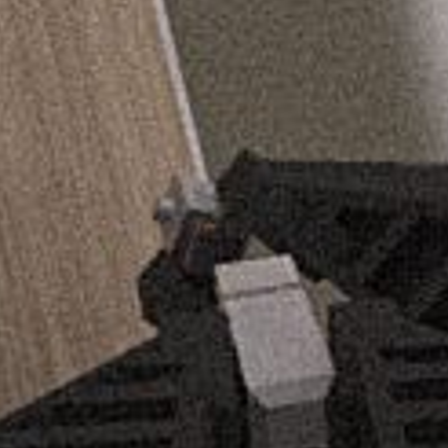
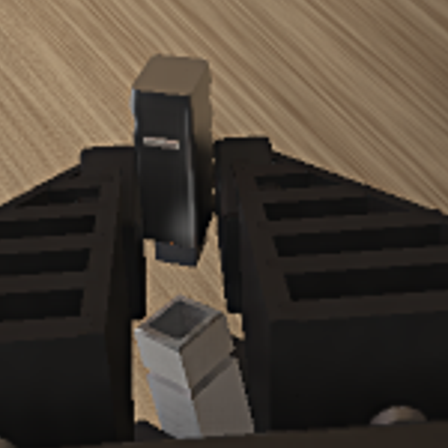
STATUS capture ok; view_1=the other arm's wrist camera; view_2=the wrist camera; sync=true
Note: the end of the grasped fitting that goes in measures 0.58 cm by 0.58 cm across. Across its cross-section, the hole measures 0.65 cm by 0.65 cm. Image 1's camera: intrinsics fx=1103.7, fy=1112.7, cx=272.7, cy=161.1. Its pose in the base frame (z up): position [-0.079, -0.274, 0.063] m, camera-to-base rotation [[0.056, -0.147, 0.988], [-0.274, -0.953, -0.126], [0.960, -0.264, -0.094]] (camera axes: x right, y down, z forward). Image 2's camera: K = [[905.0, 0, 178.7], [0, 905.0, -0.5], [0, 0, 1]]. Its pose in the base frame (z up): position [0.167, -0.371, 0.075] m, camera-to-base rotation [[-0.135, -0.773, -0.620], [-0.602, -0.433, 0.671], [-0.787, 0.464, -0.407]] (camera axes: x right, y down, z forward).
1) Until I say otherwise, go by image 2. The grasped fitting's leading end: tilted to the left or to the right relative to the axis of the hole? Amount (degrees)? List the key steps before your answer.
Leading end at (182, 251)
20 mm back along its center line: (174, 130)
If it were straight, that would be at (148, 121)
The difference has a component of 21.9 px to the right
At about 7.63 px/mm, that's 21.9 / 7.63 = 2.9 mm
Its back end leans asin(2.9 / 20) = 8° that way, so its leading end points to the left
Final answer: left, 8 degrees

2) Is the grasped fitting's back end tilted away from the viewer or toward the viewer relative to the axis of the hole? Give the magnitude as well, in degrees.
toward, 10 degrees

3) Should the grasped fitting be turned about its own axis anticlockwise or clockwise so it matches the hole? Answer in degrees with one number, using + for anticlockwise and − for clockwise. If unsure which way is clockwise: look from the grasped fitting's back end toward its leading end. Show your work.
Across its leading end, its midline runs from (162, 247) to (202, 254)
Matched to the hole, that would run from (167, 242) to (197, 260)
So it's rolled about 27° anticlockwise
Final answer: -27

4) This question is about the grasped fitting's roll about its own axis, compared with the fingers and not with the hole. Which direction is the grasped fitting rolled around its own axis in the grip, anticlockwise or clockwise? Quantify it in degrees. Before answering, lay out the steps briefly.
Across its leading end, its midline runs from (162, 247) to (202, 254)
Square in the fingers, that would run from (161, 252) to (203, 249)
So it's rolled about 19° clockwise
Final answer: clockwise, 19 degrees

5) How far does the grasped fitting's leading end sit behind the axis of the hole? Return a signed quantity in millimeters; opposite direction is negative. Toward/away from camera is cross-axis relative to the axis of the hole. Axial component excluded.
2.1
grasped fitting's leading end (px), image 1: (216, 258)
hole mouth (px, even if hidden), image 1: (254, 290)
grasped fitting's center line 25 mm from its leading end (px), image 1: (195, 208)
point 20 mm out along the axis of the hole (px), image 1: (230, 213)
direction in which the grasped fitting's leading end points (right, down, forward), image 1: [0.18, 0.22, -0.96]
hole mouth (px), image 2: (178, 319)
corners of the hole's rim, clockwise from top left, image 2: (146, 325), (178, 299), (211, 313), (178, 341)
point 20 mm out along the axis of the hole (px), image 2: (145, 193)
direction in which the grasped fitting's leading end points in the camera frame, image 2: [0.05, 0.90, 0.43]
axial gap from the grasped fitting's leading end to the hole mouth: 8.9 mm
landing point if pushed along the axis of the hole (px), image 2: (196, 305)
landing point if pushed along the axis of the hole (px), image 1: (226, 295)
